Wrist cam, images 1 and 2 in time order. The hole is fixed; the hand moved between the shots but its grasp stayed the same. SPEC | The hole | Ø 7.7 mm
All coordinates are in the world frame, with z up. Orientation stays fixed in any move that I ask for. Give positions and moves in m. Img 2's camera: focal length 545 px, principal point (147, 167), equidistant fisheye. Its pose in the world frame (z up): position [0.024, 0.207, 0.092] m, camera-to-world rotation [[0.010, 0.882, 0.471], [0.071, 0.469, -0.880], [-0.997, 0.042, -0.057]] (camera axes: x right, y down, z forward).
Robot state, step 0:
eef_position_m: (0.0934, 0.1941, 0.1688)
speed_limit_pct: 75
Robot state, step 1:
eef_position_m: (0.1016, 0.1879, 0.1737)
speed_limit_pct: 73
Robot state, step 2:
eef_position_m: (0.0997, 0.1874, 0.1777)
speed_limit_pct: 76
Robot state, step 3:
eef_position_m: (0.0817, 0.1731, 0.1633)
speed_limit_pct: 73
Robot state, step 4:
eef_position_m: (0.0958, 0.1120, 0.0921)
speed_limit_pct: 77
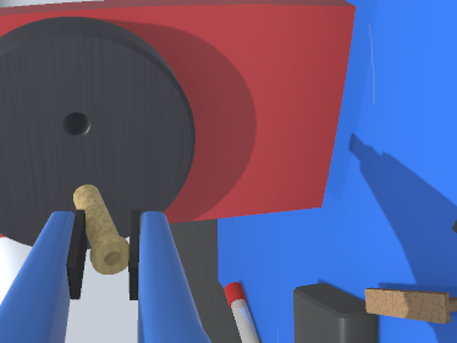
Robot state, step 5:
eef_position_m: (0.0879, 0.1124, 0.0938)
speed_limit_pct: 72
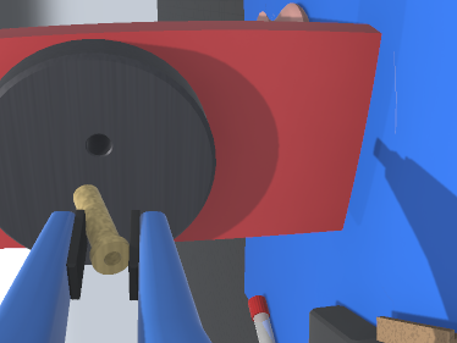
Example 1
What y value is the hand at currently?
0.1124 m
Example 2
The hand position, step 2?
(0.0997, 0.1874, 0.1777)
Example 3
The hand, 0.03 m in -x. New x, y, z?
(0.0579, 0.1124, 0.0938)
